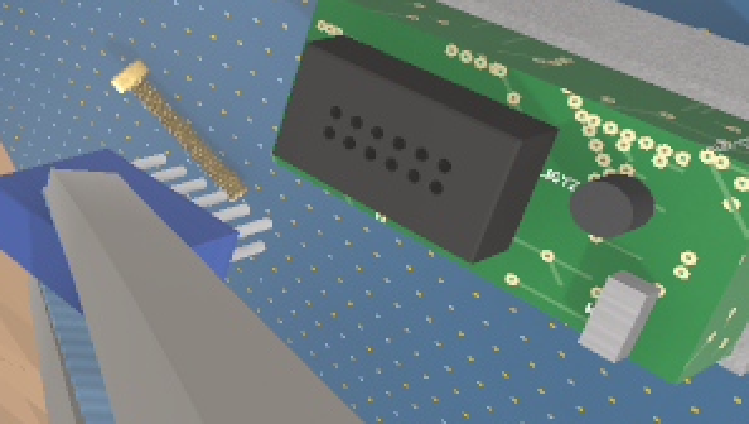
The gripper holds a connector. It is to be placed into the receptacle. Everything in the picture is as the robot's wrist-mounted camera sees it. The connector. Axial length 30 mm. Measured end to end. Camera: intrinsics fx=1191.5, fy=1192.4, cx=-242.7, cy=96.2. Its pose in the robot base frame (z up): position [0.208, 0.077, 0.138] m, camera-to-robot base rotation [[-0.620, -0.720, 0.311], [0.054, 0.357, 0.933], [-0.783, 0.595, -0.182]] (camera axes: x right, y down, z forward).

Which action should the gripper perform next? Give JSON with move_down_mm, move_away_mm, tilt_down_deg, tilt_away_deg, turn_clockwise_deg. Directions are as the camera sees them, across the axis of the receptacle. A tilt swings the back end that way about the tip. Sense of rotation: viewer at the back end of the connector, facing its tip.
{"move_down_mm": -0.1, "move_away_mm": -0.2, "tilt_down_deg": 0, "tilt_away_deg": 0, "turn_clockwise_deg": 0}
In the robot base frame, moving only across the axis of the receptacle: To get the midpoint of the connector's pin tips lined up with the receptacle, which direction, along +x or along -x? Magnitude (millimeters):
0.0 mm
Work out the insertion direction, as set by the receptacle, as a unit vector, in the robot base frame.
[-0.27, 0.43, -0.86]
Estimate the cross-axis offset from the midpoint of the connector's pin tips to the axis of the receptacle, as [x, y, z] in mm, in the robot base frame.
[0.0, -0.2, -0.1]
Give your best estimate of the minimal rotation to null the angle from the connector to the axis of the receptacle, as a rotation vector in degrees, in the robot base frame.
[0, 0, 0]
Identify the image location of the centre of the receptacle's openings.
[383, 148]
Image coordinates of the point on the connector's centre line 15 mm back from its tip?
[127, 225]
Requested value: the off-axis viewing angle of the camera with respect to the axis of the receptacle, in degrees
35°
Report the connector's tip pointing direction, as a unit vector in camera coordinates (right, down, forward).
[0.87, -0.16, 0.47]
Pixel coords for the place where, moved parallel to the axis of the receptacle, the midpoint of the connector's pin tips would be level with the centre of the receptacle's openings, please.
[382, 149]
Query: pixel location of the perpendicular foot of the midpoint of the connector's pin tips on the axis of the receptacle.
[210, 199]
